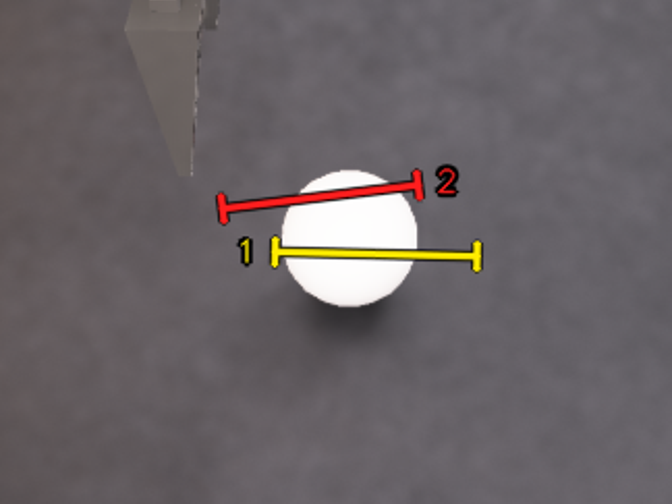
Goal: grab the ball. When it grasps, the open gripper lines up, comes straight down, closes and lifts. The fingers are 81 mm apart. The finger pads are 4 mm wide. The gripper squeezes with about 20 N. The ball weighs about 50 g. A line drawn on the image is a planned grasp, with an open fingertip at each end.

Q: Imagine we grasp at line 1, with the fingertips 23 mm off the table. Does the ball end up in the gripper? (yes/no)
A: yes
